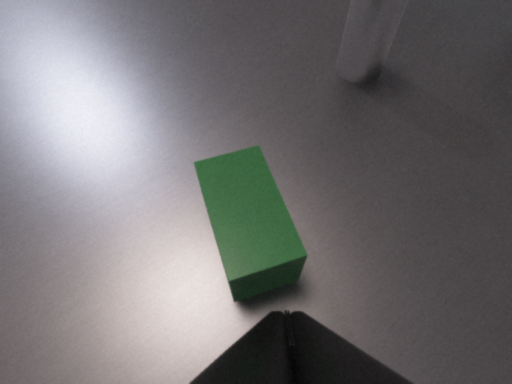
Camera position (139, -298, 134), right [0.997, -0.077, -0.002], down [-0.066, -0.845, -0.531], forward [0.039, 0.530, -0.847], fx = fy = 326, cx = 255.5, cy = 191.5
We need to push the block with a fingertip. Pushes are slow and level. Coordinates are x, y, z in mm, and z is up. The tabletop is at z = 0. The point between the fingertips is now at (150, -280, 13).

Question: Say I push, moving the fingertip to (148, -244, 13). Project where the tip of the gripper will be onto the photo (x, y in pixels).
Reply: (270, 237)

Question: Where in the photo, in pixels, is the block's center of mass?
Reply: (246, 221)

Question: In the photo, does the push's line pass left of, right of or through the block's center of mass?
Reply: Right of it

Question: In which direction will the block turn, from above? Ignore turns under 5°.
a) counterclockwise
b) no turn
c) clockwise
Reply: a

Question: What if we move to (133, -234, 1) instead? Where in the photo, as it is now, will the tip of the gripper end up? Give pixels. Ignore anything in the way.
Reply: (232, 229)
